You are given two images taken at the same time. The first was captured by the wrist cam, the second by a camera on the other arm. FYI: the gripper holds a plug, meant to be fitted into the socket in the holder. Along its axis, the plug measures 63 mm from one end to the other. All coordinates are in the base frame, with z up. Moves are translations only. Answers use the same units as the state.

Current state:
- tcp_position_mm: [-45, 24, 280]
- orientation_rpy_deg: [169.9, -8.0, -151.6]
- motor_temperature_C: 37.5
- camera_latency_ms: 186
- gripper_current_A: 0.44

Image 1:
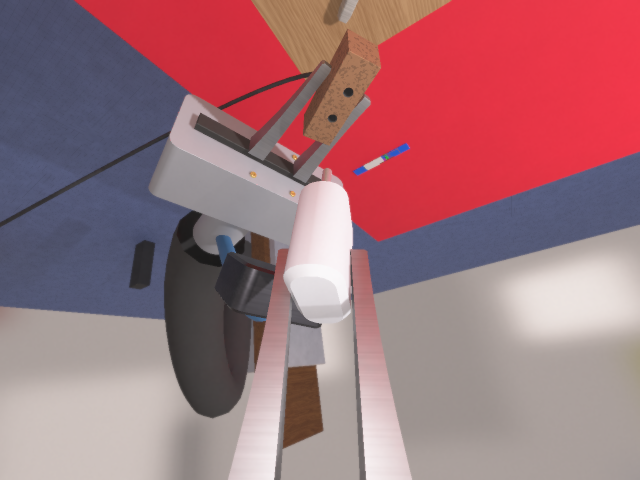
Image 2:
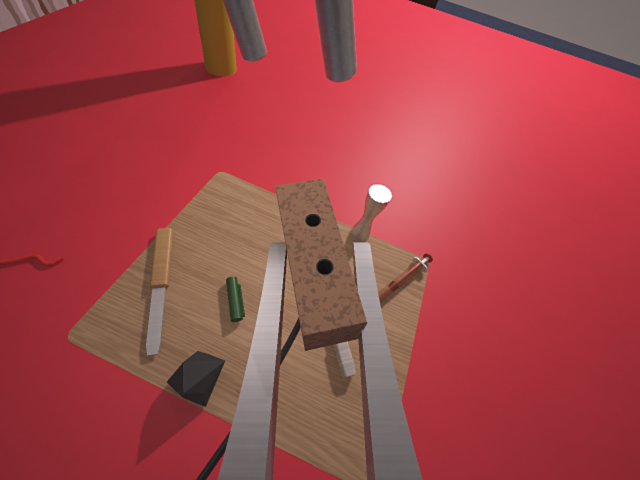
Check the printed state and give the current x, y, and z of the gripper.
[-45, 24, 280]
